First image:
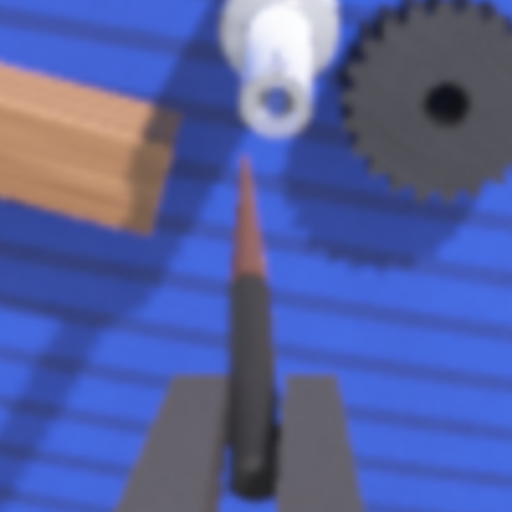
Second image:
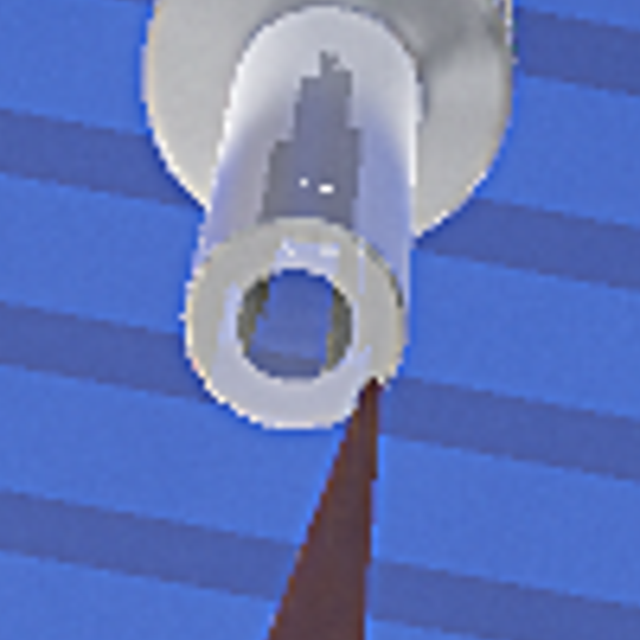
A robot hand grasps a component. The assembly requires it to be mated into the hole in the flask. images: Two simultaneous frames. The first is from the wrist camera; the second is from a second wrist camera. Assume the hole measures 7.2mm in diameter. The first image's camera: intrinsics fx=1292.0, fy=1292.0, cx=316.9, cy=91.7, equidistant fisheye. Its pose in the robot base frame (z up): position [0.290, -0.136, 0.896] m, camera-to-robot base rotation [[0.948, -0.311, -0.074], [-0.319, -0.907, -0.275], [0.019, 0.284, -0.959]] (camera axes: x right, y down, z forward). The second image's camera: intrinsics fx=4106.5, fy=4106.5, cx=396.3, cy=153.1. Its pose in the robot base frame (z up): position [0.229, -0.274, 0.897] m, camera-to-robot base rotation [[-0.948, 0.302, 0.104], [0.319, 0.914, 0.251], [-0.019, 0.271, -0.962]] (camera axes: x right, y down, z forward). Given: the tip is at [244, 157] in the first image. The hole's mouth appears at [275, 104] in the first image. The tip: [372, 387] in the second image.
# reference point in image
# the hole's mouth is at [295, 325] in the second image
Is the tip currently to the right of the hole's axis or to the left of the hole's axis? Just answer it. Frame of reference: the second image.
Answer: right

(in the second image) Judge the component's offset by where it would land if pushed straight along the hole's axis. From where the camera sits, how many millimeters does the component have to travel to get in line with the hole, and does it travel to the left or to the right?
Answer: 4.8 mm, to the left

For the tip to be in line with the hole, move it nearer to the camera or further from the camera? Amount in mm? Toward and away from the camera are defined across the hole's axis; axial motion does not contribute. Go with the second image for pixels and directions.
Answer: further, 3.8 mm

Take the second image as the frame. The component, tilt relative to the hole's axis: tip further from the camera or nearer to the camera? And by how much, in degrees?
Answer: further, 1°

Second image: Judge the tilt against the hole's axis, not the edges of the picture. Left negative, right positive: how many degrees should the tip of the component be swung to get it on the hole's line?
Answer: -3°

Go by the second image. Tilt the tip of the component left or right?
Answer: Left

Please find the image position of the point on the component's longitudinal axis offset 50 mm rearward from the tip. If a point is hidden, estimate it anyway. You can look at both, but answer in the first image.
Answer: [248, 280]

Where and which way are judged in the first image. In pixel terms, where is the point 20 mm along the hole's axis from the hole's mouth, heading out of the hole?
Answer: [274, 138]

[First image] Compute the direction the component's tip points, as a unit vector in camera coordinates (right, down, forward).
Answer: [-0.06, -0.30, 0.95]

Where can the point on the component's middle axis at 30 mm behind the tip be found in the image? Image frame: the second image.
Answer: [329, 580]

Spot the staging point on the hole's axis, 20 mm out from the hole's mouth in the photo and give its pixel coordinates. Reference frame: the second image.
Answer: [279, 437]

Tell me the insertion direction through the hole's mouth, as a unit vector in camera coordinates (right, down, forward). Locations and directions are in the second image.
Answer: [0.02, -0.27, 0.96]

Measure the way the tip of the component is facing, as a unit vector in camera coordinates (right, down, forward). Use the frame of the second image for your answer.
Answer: [0.06, -0.26, 0.96]

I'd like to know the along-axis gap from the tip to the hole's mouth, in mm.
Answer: 21.1 mm

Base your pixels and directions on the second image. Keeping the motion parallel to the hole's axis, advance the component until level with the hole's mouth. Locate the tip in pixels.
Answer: [380, 273]

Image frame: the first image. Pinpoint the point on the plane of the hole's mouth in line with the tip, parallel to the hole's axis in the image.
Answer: [248, 121]
